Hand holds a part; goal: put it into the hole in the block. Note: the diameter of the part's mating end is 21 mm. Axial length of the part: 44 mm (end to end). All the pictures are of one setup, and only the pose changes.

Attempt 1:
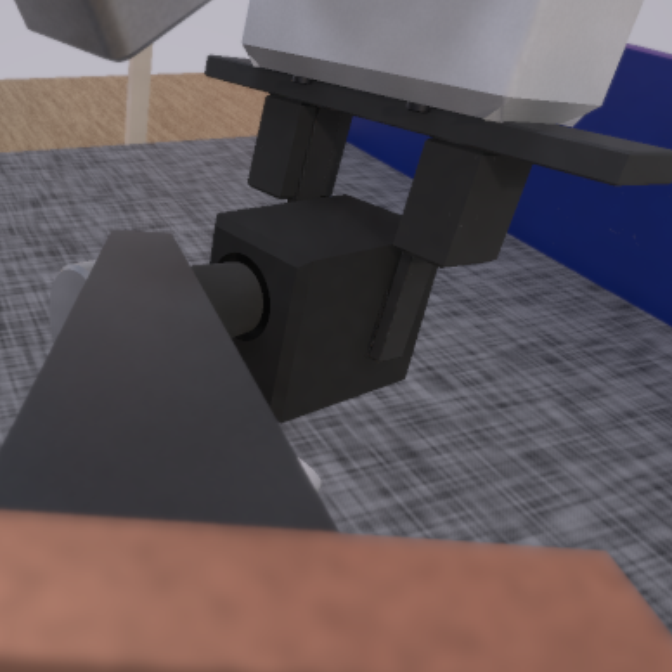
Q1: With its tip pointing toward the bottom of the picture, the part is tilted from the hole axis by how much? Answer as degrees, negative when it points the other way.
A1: 0

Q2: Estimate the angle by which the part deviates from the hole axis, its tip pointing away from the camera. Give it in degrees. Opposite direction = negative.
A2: 0

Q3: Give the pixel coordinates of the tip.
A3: [238, 297]

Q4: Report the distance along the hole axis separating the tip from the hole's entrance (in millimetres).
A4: 0.1 mm

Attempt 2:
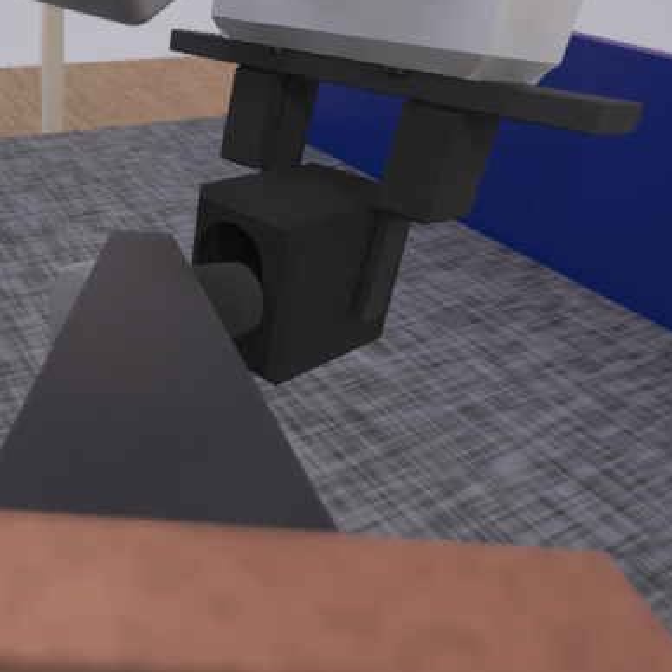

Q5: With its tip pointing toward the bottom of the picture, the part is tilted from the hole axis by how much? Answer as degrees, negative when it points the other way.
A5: 4

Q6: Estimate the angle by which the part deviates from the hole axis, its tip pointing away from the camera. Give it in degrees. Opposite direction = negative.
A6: -6

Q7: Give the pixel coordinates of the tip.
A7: [238, 297]

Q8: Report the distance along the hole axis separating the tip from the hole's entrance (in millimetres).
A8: 1.9 mm
